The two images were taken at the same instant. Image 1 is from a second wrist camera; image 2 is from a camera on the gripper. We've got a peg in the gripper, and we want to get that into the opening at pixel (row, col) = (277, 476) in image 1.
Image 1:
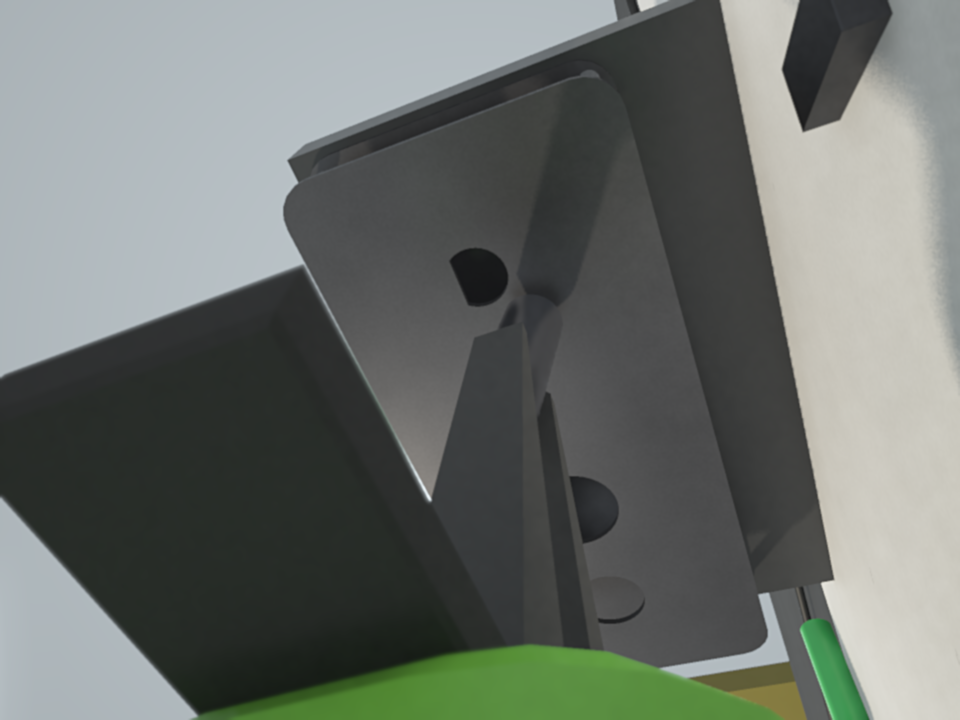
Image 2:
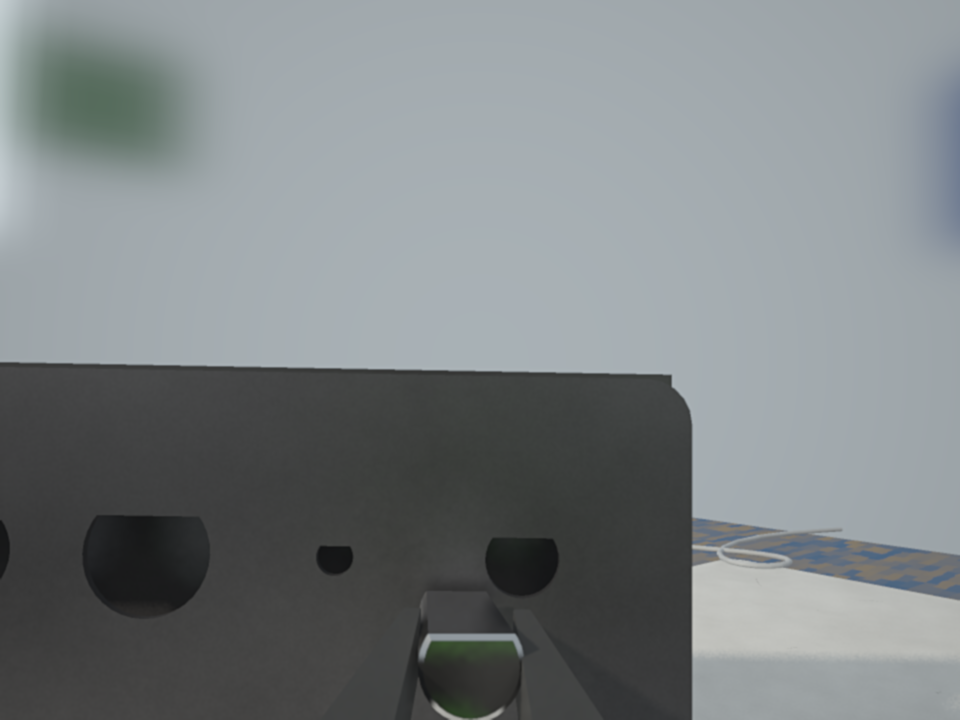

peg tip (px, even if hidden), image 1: [532, 321]
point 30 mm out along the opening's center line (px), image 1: [463, 341]
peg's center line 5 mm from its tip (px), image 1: [529, 330]
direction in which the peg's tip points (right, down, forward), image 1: [0.22, -0.48, 0.85]
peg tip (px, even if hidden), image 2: [455, 612]
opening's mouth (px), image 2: [522, 560]
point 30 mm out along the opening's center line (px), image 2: [535, 600]
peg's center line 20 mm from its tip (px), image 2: [461, 631]
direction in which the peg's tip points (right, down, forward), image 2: [-0.08, 0.19, 0.98]
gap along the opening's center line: 3.7 mm
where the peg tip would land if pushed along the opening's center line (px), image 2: [456, 607]
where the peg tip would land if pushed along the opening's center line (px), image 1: [533, 313]

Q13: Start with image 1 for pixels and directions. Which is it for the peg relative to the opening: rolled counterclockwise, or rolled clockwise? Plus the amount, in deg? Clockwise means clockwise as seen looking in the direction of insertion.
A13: 0 deg

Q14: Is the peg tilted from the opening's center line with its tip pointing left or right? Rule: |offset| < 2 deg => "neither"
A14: right

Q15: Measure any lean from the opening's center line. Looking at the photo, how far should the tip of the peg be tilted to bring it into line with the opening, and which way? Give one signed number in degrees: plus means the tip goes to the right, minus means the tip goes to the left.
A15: -8°

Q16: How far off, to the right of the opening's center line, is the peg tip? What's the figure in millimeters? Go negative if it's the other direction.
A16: 14.0

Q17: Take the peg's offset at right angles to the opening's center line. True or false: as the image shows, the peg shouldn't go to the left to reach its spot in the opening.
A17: False

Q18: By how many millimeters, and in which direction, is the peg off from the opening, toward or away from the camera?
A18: 7.7 mm away from the camera

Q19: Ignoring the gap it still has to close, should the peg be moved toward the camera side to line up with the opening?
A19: Yes

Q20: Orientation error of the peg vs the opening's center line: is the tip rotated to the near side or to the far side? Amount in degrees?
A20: far side, 1 deg
